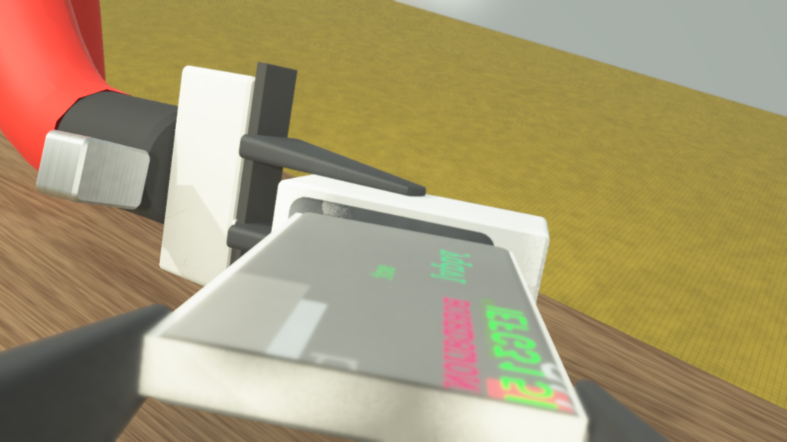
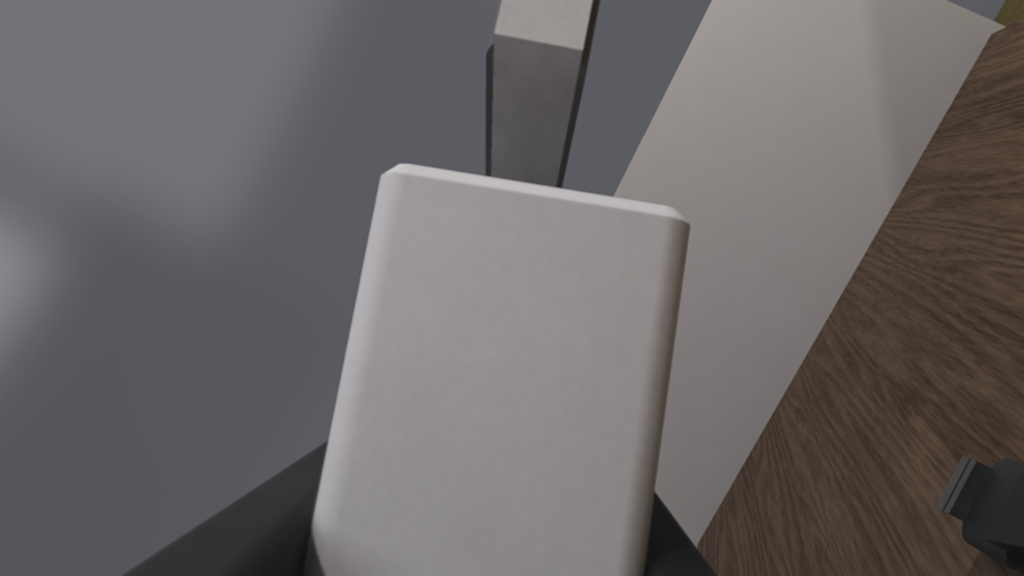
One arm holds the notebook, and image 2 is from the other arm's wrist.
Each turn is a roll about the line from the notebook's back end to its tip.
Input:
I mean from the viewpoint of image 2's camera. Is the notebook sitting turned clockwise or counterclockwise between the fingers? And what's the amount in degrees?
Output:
0 degrees
